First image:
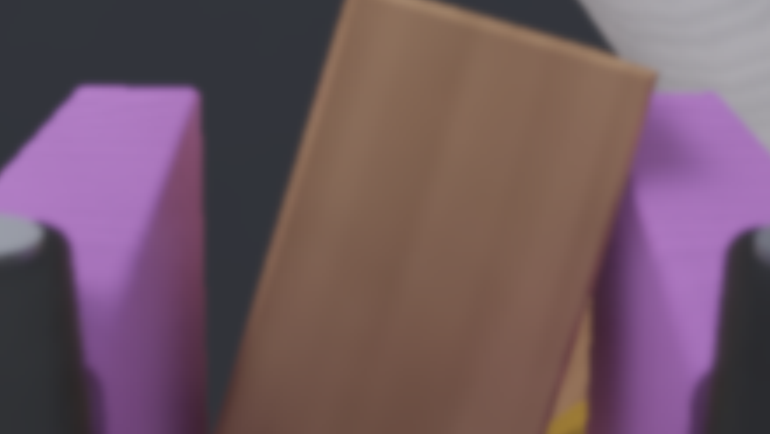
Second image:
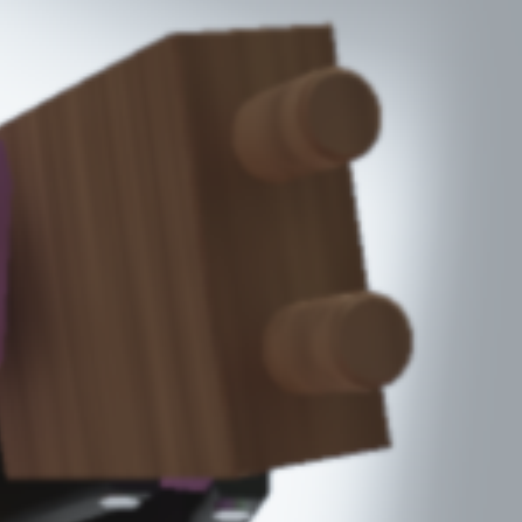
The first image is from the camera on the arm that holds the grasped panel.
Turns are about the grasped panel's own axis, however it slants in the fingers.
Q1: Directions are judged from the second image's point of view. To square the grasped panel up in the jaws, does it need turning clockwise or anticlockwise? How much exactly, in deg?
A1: Clockwise, 16.5 deg
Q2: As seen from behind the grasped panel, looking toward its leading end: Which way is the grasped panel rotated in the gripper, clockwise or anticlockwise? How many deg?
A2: Clockwise, 16.5 deg
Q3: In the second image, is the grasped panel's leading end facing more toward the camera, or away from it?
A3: Toward
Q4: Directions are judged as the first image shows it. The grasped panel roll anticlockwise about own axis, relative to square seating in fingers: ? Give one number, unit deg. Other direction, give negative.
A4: -16.5
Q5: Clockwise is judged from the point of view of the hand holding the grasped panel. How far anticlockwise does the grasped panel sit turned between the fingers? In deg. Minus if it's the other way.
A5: -16.5
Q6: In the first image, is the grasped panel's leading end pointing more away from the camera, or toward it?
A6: Away
